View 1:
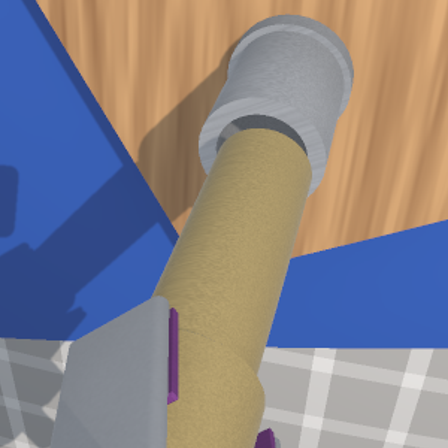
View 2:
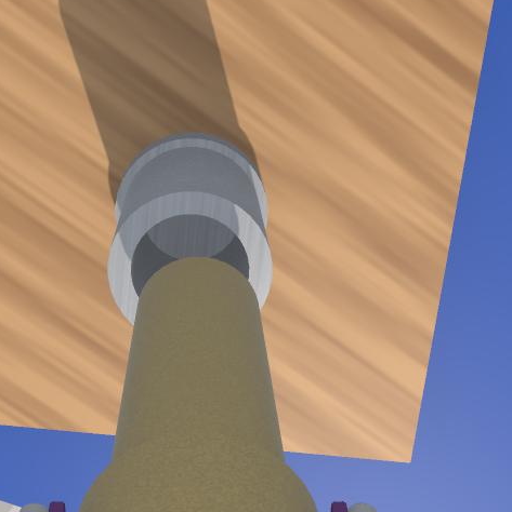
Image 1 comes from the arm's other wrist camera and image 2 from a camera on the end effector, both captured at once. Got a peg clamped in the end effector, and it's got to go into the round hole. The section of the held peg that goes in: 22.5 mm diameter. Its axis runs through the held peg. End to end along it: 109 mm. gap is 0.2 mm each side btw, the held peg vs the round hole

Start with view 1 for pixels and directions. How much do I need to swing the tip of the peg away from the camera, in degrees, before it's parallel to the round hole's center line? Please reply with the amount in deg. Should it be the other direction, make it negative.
0

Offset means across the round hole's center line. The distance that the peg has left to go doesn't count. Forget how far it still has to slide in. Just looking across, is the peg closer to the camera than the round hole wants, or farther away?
closer

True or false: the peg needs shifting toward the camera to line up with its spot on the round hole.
False

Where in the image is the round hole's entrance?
(261, 155)

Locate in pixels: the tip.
(263, 170)

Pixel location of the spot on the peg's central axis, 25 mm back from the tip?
(239, 236)

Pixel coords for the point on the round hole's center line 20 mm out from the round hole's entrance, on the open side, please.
(244, 202)

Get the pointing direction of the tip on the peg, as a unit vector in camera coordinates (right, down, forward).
[0.28, -0.59, 0.76]

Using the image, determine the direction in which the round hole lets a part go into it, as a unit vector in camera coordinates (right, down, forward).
[0.28, -0.59, 0.76]

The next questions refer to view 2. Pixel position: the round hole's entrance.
(190, 270)

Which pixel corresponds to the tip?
(198, 315)

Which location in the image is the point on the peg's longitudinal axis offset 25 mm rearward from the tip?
(198, 376)

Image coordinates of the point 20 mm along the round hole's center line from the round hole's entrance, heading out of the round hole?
(189, 309)

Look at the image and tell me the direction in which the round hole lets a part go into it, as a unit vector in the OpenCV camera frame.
[0.00, -0.25, 0.97]

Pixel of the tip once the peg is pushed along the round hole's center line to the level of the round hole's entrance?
(198, 291)

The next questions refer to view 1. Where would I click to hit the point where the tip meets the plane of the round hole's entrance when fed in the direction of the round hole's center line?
(273, 144)

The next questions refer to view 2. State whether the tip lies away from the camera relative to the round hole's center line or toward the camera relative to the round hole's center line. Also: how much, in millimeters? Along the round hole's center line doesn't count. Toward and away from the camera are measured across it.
4.3 mm away

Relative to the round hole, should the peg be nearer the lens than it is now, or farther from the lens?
Nearer
